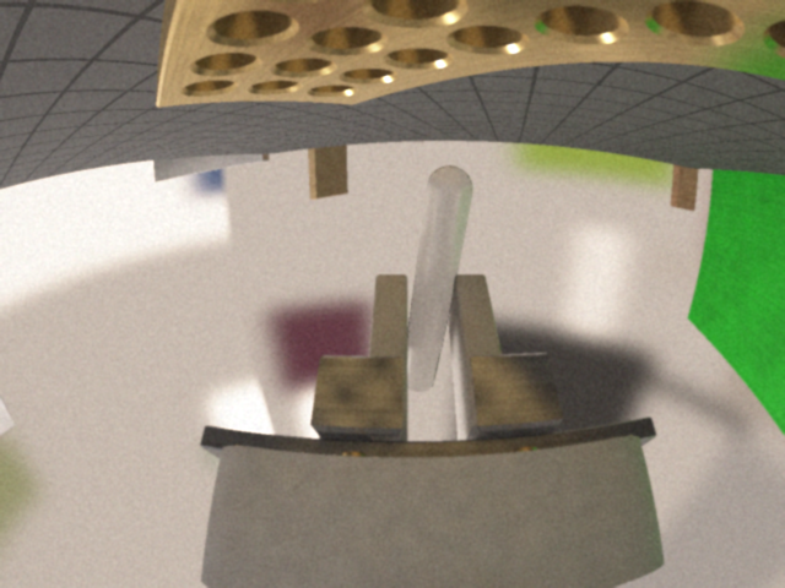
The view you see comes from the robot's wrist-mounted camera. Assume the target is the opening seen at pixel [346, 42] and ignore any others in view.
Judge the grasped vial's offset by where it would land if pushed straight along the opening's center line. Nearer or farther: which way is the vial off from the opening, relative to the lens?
Farther

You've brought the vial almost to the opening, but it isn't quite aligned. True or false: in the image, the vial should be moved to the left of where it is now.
True

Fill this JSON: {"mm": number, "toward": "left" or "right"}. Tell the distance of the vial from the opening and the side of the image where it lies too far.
{"mm": 23, "toward": "right"}

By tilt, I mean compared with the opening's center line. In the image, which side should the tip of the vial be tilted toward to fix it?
Left

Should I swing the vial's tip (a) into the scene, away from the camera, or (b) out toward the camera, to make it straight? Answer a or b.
a

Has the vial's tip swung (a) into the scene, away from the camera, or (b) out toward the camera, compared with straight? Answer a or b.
b
